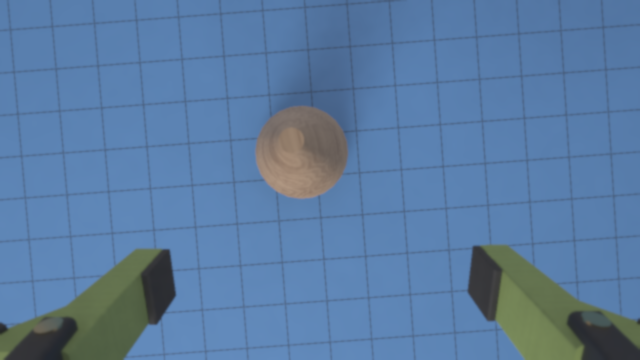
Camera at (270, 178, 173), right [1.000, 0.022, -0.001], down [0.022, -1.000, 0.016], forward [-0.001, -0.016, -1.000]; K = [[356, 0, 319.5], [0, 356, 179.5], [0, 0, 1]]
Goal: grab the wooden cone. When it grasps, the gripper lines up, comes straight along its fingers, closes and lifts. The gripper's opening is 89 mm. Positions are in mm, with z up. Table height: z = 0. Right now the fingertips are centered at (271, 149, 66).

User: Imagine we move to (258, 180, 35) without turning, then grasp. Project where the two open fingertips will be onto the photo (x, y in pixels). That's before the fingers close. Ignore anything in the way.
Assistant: (175, 169) and (404, 167)

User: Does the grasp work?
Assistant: Yes
